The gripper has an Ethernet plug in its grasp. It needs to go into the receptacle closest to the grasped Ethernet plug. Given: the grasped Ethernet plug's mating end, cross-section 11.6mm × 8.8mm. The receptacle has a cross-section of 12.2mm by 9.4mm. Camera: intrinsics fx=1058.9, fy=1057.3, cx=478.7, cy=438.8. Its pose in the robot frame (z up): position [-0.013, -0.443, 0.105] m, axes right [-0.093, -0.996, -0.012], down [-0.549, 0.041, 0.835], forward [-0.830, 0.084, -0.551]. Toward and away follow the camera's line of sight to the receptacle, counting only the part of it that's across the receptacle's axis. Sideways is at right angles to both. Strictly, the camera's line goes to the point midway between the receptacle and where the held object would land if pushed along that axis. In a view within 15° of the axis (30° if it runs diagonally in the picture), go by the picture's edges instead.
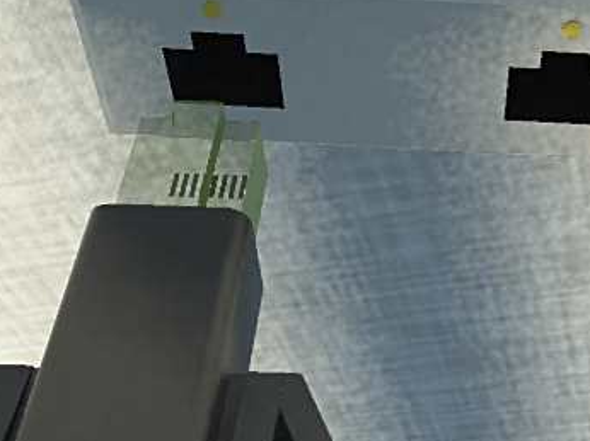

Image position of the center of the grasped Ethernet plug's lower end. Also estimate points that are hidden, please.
[206, 145]
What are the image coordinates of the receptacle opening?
[224, 79]
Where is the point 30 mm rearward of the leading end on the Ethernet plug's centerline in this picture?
[150, 373]
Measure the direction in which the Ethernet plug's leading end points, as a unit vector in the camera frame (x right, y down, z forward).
[0.01, -0.81, 0.59]
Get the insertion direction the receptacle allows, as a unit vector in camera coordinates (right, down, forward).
[0.01, -0.83, 0.55]
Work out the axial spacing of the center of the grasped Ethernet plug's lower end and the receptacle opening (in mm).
11.7 mm
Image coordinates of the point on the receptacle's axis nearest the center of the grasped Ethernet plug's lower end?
[208, 153]
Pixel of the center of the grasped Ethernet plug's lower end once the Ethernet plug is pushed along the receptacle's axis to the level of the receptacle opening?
[223, 71]
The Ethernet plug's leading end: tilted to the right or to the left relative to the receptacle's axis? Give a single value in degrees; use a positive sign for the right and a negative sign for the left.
0.7
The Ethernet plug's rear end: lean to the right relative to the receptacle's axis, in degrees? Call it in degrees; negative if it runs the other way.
-0.7
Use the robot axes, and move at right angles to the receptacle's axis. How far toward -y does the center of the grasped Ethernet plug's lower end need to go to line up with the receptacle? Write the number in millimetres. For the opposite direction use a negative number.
-0.2
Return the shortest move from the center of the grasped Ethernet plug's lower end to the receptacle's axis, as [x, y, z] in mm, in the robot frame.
[-1.0, 0.2, 0.0]
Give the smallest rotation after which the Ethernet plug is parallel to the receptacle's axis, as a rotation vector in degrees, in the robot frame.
[-1, -3, 0]
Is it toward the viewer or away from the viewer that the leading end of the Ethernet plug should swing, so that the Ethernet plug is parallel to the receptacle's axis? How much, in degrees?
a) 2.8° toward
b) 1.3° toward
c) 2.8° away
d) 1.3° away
a
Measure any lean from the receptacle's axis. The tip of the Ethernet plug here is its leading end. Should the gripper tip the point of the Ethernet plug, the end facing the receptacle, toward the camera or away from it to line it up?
Toward the camera
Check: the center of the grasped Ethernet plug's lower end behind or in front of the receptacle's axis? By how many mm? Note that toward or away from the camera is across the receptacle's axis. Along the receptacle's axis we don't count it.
in front, 1.0 mm
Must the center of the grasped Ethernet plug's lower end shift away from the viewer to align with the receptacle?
yes
